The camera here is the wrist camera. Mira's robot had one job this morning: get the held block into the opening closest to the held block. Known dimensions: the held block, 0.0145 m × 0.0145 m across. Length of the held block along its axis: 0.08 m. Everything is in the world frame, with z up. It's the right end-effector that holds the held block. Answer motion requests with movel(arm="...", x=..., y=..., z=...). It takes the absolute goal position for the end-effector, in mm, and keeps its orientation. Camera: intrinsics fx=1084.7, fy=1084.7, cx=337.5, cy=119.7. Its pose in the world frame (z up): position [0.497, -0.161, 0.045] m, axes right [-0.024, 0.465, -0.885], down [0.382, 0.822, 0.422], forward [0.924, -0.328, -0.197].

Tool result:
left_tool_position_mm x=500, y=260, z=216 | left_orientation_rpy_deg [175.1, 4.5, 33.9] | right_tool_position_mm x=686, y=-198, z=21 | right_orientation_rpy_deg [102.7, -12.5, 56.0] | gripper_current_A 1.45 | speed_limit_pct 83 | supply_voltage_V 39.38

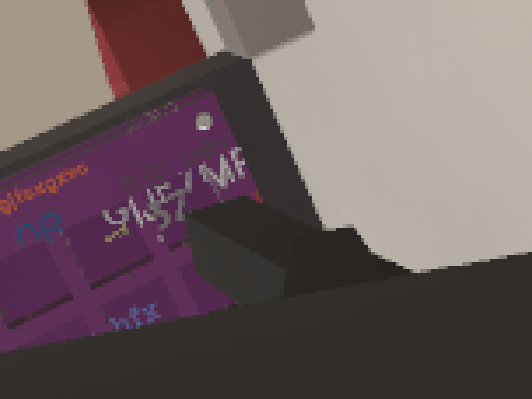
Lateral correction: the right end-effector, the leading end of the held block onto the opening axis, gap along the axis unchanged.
movel(arm="right", x=687, y=-196, z=23)
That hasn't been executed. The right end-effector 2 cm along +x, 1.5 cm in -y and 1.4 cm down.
movel(arm="right", x=706, y=-213, z=7)
